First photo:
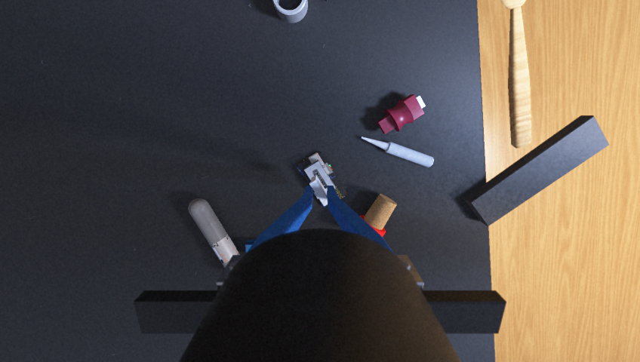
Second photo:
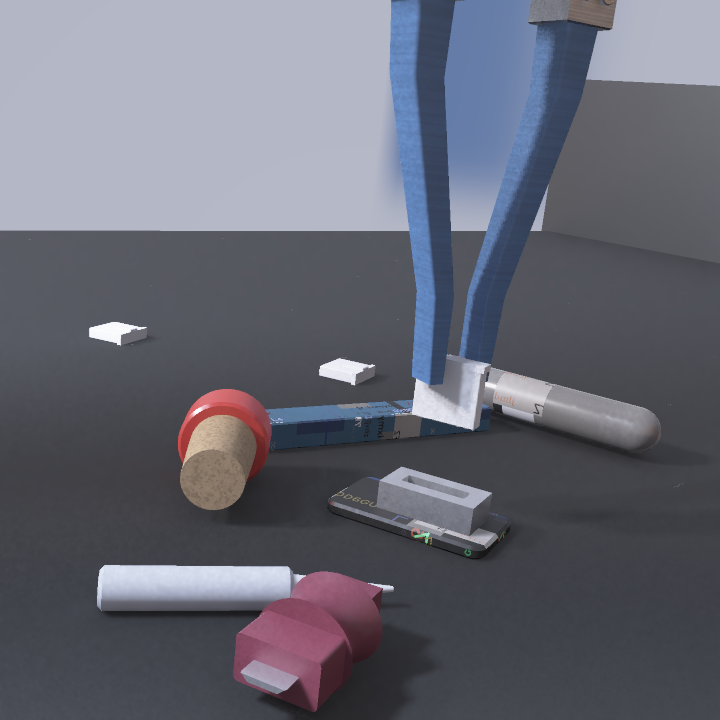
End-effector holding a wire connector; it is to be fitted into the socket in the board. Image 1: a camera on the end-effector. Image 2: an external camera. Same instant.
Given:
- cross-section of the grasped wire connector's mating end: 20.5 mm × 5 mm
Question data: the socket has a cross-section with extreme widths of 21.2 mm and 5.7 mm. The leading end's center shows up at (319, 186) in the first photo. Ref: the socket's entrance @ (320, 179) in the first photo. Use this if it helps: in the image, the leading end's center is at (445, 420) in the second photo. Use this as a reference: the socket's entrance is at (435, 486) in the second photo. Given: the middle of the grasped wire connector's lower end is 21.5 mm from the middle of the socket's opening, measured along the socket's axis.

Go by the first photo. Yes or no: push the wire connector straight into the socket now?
Yes. It's lined up and straight, so slide it straight in.

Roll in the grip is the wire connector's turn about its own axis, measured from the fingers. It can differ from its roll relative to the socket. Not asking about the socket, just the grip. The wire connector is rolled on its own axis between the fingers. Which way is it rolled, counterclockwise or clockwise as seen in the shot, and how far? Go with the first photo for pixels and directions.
Counterclockwise, 32°

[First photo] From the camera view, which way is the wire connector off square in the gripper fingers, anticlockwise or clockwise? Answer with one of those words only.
anticlockwise
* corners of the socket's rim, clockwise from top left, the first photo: (311, 171), (316, 168), (328, 186), (323, 189)
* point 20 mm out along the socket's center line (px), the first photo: (320, 185)
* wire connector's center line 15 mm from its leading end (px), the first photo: (319, 191)
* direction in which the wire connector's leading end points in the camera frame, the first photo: [0.00, -0.28, 0.96]
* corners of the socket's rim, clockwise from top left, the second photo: (401, 480), (408, 475), (471, 493), (464, 499)
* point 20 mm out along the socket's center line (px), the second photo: (444, 425)
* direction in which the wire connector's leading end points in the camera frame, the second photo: [-0.10, 0.96, 0.24]
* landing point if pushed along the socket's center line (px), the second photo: (436, 486)
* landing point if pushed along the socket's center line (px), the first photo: (319, 179)
